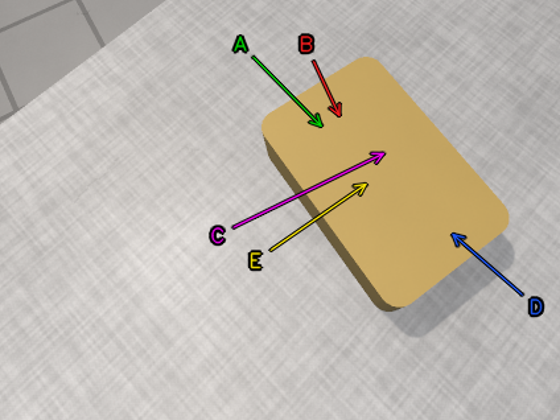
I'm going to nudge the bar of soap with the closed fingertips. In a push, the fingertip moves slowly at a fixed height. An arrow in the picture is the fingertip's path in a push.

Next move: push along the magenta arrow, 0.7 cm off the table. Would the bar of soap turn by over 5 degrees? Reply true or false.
true
